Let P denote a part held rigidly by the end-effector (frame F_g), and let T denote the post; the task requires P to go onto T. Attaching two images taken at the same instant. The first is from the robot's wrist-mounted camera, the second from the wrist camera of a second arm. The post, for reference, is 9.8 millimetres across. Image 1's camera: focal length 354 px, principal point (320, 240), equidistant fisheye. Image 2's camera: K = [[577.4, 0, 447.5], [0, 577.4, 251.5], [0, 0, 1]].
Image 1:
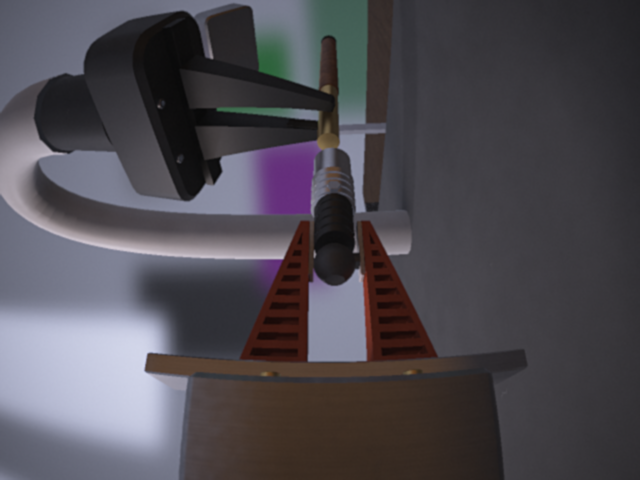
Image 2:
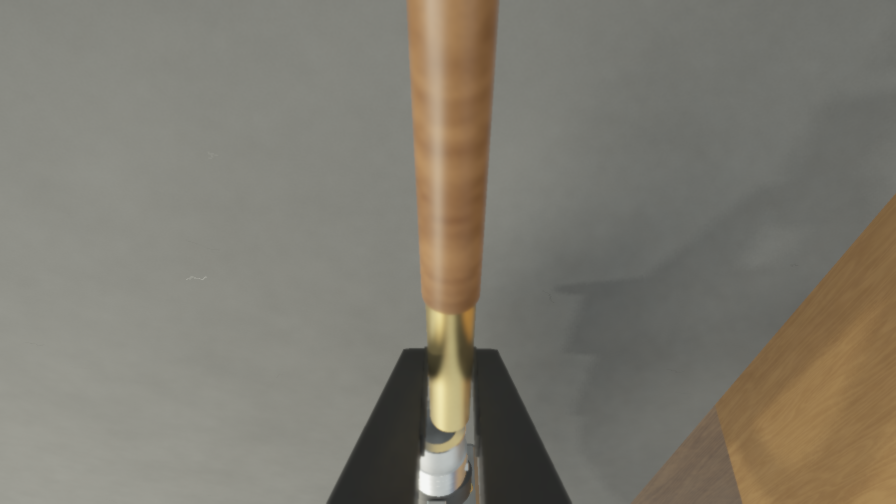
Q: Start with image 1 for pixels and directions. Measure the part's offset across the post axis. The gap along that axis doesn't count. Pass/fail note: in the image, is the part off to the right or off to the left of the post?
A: Off to the right
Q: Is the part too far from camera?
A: Yes
